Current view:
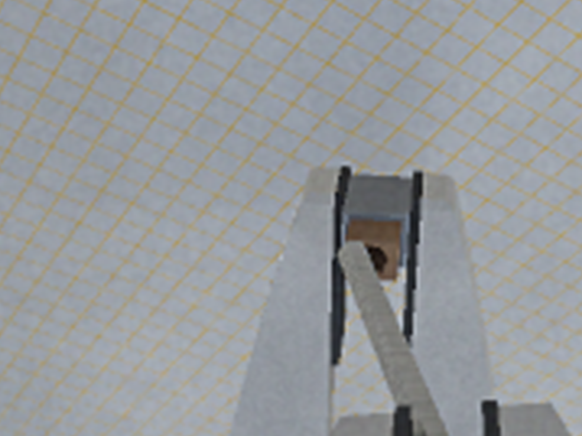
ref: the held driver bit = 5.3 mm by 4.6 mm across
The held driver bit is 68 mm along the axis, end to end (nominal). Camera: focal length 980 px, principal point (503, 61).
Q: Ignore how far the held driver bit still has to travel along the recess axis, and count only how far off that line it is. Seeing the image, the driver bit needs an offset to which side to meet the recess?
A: The right
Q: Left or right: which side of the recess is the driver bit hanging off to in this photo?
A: left
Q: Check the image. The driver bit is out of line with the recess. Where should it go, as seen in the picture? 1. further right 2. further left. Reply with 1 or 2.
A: 1
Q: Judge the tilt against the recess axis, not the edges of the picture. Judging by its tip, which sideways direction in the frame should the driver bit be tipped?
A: Right
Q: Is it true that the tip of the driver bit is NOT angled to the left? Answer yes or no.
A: no
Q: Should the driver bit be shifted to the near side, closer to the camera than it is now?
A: No
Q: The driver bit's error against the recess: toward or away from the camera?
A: Toward
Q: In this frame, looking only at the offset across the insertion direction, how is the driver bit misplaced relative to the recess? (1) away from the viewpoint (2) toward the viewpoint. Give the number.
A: 2
